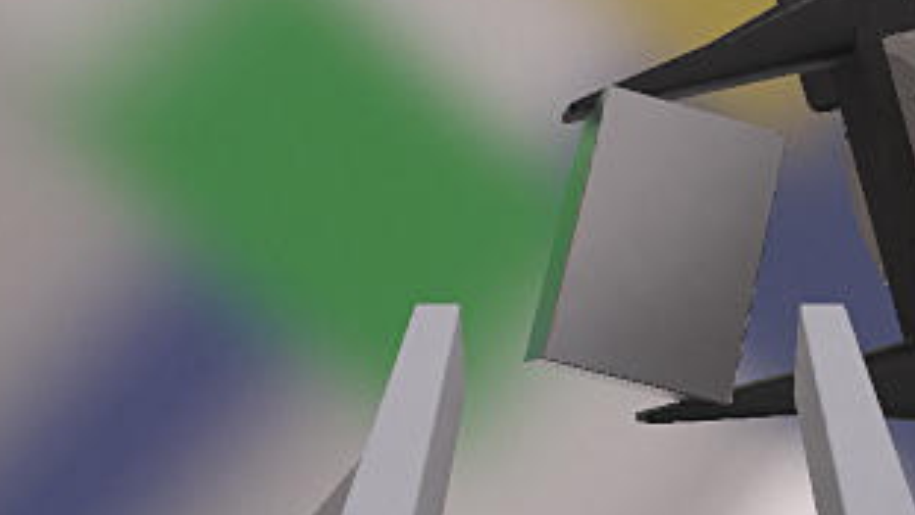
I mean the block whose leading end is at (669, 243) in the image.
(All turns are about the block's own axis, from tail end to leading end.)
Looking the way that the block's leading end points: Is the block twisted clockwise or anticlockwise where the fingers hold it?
anticlockwise

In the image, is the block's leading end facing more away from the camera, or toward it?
toward
